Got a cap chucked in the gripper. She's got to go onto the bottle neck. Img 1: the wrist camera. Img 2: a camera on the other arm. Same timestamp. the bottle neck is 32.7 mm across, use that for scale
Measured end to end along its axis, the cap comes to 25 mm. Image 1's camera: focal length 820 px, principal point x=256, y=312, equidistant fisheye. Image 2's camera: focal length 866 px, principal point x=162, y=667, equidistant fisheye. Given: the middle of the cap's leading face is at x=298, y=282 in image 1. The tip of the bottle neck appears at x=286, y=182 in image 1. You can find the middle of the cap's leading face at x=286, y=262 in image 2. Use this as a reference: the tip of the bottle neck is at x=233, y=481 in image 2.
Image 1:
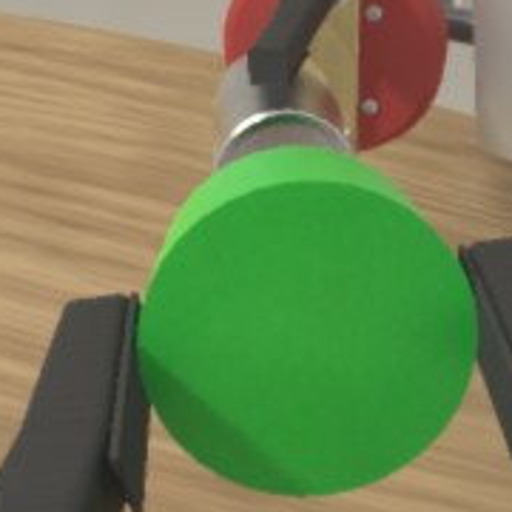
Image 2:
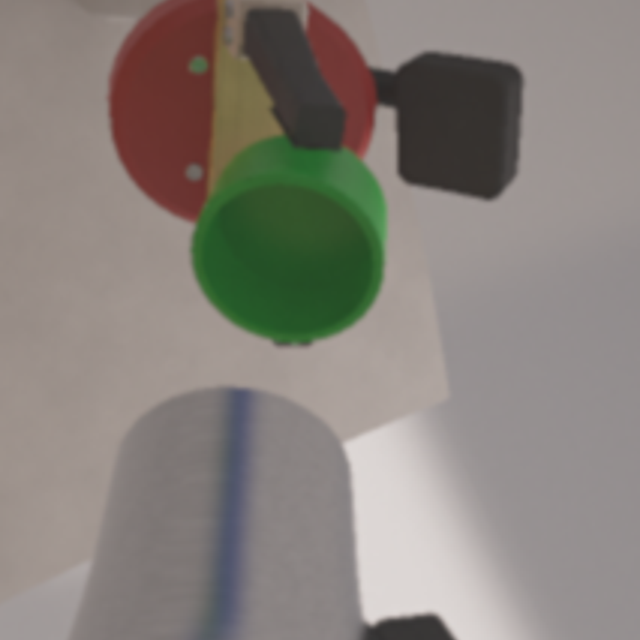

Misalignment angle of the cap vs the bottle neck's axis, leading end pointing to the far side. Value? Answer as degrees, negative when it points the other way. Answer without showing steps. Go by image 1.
+7

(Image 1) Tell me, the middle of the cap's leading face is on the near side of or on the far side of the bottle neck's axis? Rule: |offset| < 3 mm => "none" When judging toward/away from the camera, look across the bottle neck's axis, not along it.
near side

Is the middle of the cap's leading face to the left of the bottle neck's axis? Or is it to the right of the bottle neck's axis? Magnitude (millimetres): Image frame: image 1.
left, 0.7 mm

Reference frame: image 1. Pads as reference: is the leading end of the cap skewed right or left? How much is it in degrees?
left, 1°
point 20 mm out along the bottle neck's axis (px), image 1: x=291, y=212
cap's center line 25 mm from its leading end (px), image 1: x=309, y=350
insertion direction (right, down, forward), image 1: [-0.02, -0.46, 0.89]
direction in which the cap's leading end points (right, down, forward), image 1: [0.00, -0.34, 0.94]
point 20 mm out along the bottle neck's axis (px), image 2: x=239, y=396
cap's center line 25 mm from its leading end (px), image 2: x=299, y=214
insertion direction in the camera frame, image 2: [-0.11, 0.80, -0.59]
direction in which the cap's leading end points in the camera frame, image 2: [-0.23, 0.79, -0.57]
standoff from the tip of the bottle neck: 68.9 mm
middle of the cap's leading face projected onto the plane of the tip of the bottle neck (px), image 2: x=287, y=490
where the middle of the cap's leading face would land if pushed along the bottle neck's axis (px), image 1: x=278, y=150

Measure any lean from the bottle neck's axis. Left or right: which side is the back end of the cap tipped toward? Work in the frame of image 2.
Right

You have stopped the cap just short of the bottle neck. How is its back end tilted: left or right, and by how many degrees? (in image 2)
Right, 7°

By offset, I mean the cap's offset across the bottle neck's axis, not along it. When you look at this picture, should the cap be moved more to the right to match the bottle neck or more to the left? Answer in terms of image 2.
left

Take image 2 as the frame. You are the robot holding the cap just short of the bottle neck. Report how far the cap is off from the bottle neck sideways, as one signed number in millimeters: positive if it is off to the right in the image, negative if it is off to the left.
+7.5 mm
